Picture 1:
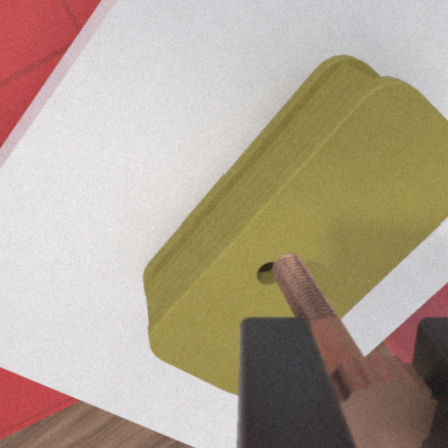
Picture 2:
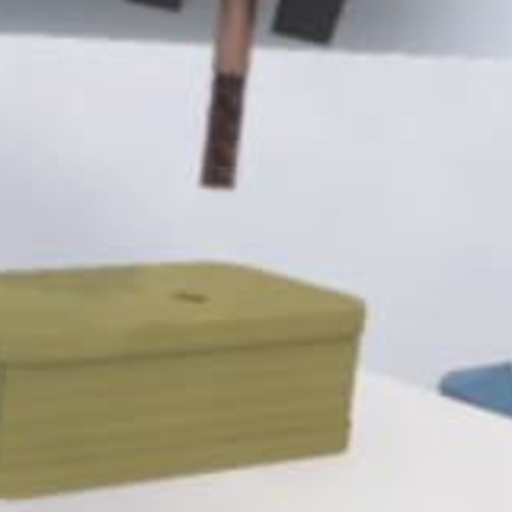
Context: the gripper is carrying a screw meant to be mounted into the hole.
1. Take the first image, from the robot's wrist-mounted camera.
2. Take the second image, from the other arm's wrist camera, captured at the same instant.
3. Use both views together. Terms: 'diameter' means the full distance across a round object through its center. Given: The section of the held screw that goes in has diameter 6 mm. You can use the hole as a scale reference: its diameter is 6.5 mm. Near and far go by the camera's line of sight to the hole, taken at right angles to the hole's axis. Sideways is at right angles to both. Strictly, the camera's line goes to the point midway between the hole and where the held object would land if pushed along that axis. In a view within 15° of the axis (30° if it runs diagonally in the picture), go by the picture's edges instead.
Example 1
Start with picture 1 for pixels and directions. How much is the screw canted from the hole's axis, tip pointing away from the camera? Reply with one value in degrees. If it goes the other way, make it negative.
3
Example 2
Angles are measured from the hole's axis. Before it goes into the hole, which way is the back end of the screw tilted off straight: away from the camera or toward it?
The back end is tilted 3° toward the camera.
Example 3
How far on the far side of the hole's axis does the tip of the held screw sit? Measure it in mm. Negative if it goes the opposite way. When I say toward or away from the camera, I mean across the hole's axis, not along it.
-17.3
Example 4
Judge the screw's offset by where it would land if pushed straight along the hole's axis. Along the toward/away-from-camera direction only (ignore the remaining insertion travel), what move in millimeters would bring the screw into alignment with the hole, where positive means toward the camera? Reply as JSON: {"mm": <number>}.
{"mm": -17.3}
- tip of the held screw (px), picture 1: (287, 266)
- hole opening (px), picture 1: (269, 273)
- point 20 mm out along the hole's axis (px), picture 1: (297, 330)
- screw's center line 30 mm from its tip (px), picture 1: (359, 391)
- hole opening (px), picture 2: (189, 297)
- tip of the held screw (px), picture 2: (216, 187)
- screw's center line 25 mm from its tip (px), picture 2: (235, 30)
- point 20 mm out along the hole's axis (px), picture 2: (201, 184)
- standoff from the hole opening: 22.1 mm
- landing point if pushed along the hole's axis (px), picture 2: (201, 320)
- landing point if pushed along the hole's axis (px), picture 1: (256, 209)
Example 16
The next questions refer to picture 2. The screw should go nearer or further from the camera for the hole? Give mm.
Further, 17.5 mm.
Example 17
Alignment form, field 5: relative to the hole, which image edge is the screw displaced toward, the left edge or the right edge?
Right edge
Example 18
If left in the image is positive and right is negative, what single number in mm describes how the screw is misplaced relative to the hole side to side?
-2.4 mm
